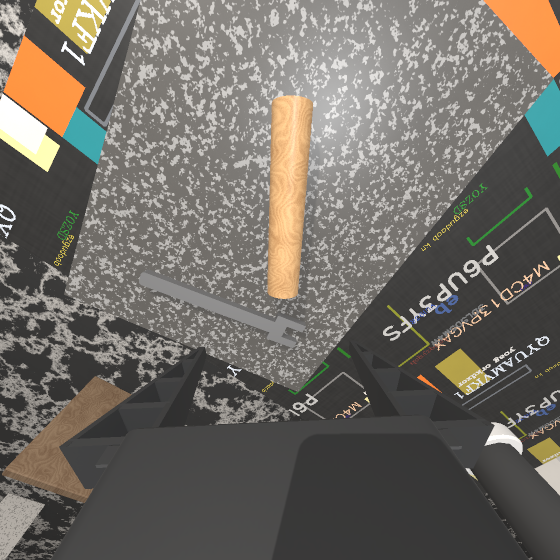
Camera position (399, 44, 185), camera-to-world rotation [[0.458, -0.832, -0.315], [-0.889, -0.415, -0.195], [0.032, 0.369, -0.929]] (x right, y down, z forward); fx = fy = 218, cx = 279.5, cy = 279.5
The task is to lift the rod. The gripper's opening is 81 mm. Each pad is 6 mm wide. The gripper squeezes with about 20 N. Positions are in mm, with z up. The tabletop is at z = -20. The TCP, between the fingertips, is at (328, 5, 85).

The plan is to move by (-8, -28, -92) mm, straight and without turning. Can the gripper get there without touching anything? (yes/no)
yes
